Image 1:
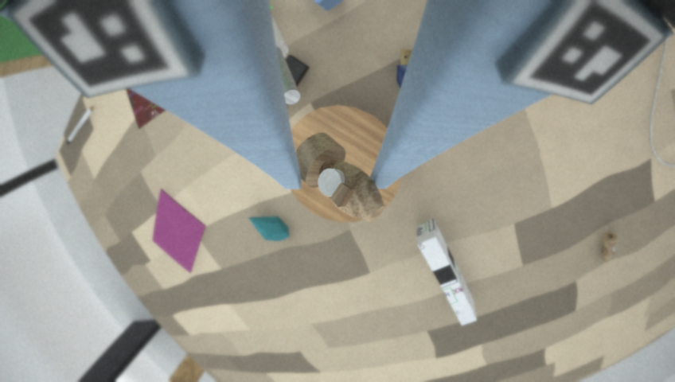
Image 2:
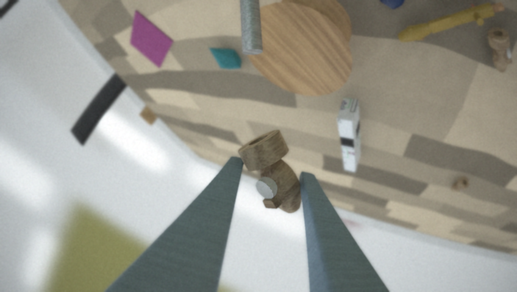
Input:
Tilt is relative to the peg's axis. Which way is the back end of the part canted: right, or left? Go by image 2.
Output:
It's canted right.
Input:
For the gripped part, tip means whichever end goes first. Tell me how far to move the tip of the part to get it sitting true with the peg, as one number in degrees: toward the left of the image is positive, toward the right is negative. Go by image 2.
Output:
-23°
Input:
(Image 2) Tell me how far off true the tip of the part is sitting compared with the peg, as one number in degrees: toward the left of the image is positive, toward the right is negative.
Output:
23°
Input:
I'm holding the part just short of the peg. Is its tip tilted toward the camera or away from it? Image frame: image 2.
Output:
Toward the camera.
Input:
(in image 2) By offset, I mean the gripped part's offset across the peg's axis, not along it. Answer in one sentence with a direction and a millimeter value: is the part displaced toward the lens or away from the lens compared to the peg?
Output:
It is displaced 3.0 mm away from the lens.
